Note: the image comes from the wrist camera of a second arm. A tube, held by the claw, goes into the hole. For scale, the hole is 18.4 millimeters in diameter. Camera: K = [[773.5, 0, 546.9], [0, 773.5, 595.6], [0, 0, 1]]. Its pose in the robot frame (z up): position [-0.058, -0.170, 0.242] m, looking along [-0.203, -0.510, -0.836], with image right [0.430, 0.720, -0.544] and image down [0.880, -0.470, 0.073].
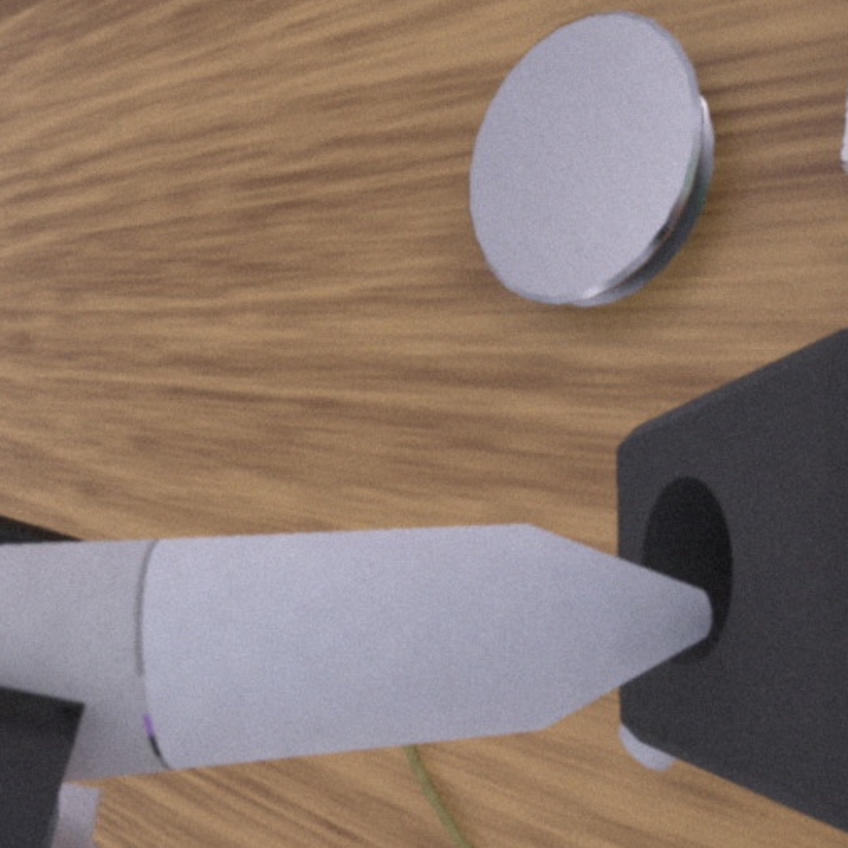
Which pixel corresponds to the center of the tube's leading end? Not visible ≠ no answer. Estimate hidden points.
x=700, y=613
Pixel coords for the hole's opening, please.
x=681, y=571
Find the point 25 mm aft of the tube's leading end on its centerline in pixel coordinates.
x=421, y=634
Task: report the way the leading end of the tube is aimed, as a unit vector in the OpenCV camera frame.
[0.97, -0.06, 0.24]
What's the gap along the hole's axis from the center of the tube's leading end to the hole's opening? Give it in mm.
1.0 mm
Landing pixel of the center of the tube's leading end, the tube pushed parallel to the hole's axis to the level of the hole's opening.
x=710, y=613
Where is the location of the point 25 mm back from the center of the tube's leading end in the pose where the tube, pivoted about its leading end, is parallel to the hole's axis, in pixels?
x=423, y=621
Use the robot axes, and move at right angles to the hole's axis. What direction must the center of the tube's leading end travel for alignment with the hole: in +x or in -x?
-x
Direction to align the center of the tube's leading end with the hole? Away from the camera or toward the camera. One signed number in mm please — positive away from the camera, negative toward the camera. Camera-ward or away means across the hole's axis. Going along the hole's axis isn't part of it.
5.2
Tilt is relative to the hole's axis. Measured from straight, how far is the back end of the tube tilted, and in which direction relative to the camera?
5°, away from the camera
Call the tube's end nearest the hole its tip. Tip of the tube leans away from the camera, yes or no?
No
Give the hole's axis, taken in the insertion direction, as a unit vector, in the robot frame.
[0.33, 0.53, -0.78]
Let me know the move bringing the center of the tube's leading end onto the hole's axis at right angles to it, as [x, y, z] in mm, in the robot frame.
[-5.2, -1.9, -3.5]
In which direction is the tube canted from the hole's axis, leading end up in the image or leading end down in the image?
up
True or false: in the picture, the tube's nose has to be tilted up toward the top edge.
False
